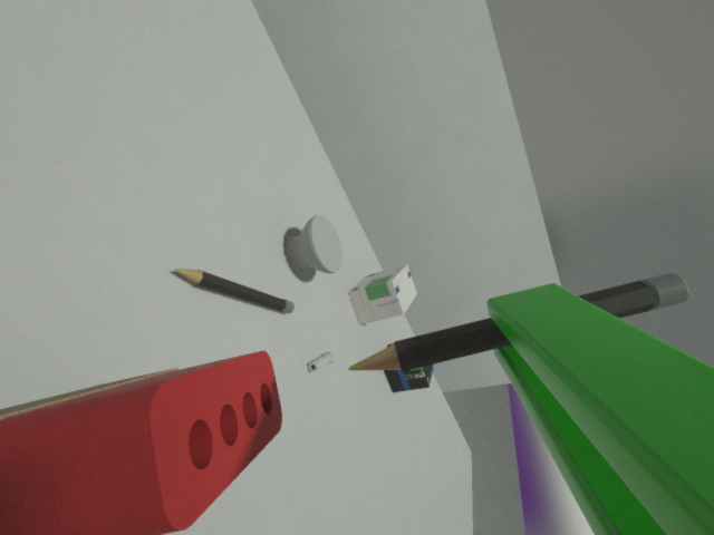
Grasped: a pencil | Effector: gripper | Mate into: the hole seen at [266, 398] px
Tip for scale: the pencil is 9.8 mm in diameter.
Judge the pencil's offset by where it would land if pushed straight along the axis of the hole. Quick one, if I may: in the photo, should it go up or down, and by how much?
Down, 4 mm
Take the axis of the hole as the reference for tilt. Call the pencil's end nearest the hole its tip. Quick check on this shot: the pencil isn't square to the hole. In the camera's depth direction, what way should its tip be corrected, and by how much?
Away from the camera, 2°
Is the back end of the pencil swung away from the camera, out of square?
Yes
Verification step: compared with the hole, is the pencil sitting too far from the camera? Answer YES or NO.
NO
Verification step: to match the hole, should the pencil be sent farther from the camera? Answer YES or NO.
YES
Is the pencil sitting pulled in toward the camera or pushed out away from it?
Pulled in toward the camera, 9 mm.
